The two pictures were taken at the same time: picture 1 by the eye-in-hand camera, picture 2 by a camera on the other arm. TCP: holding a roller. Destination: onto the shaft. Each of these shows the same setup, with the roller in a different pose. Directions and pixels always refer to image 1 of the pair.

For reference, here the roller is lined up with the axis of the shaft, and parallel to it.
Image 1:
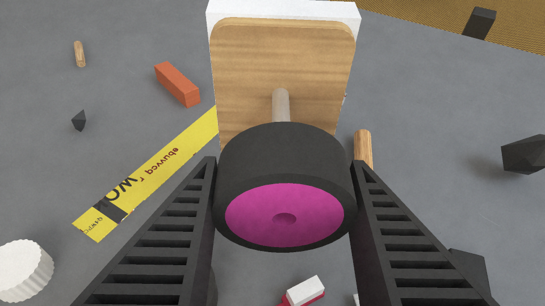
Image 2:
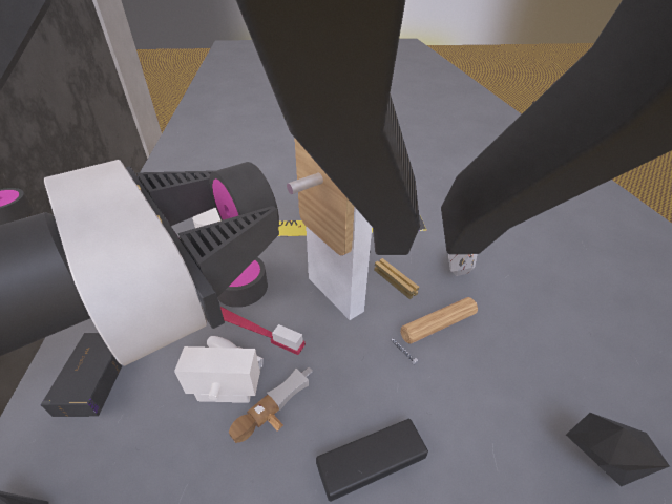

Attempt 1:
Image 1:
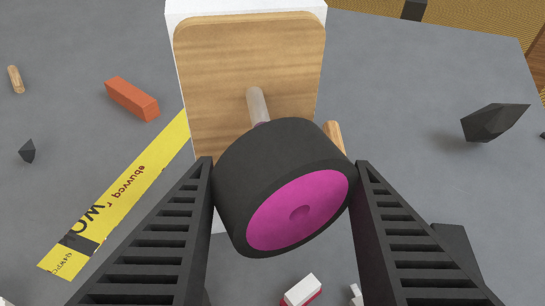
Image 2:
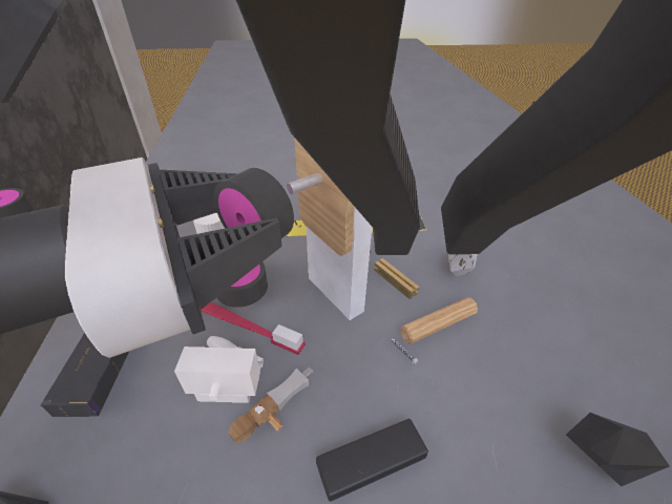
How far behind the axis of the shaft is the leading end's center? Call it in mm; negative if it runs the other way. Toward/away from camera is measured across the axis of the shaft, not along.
4
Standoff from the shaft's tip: 17 mm
